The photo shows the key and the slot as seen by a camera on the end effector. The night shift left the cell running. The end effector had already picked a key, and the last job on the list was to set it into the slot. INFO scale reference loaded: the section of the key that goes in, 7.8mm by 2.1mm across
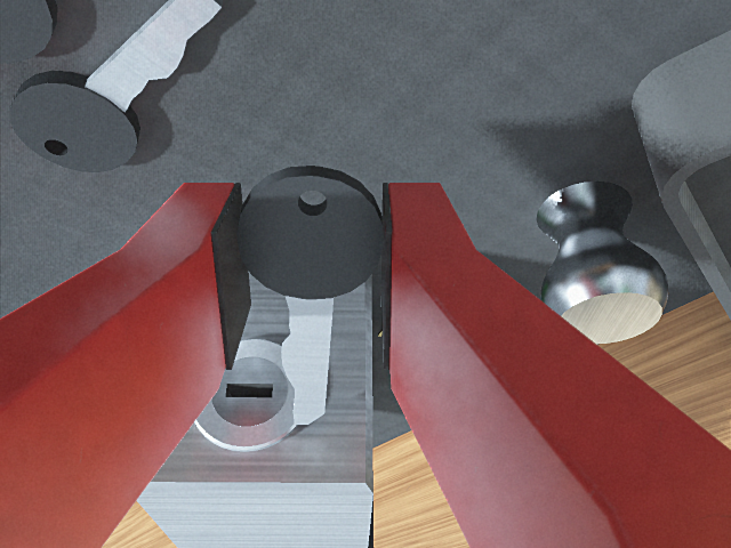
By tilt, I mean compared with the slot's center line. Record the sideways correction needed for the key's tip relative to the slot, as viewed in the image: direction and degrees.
Right, 9.2°
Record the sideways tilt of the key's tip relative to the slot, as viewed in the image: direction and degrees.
Left, 9.2°
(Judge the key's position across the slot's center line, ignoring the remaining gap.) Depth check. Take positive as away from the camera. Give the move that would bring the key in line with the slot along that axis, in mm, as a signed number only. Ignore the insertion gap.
+8.8
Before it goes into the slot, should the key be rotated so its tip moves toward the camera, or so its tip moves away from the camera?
It should be rotated so its tip moves away from the camera.
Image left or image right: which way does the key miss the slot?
Image right
